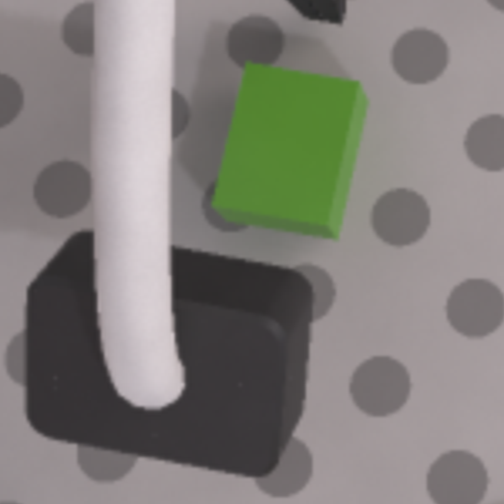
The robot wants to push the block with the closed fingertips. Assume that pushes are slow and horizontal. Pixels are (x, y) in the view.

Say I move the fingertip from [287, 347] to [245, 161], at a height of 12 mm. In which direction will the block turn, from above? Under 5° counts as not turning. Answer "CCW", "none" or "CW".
CW
